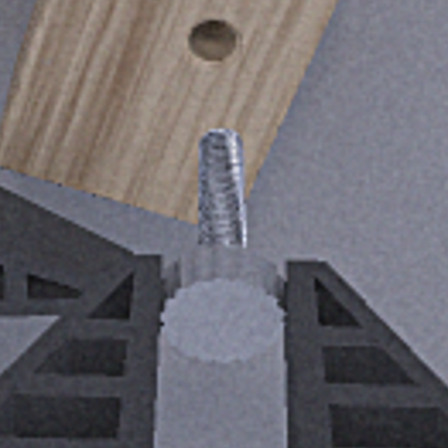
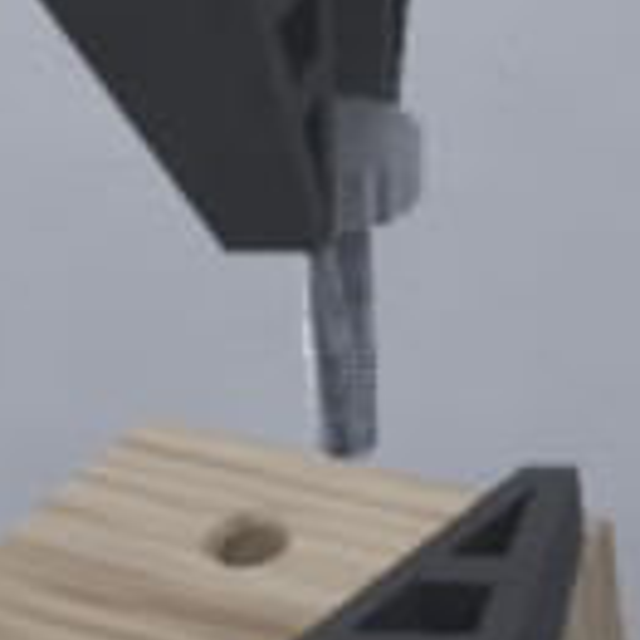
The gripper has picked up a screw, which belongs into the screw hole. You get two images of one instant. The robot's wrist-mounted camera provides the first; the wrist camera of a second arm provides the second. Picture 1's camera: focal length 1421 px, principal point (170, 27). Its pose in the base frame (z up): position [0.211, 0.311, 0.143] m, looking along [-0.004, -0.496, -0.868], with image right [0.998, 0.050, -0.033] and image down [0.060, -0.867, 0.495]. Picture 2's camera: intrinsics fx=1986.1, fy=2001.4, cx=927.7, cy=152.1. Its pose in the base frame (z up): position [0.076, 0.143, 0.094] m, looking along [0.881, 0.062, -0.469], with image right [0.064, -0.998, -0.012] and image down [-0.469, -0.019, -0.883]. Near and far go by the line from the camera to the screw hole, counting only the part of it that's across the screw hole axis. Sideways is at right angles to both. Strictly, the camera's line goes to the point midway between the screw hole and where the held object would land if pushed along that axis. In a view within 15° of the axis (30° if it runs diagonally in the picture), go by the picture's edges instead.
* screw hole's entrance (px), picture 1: (212, 44)
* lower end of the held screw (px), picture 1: (221, 143)
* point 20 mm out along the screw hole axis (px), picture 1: (210, 127)
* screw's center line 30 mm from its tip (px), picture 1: (222, 315)
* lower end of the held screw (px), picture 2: (344, 443)
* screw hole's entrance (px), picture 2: (251, 537)
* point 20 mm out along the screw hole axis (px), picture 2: (211, 353)
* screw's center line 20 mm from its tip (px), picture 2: (337, 249)
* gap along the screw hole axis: 9.4 mm
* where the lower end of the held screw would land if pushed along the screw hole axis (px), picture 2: (359, 527)
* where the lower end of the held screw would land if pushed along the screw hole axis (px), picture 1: (221, 104)

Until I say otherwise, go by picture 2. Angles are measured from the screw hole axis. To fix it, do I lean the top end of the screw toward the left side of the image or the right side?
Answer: Left side

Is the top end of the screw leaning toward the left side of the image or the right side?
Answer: Right side
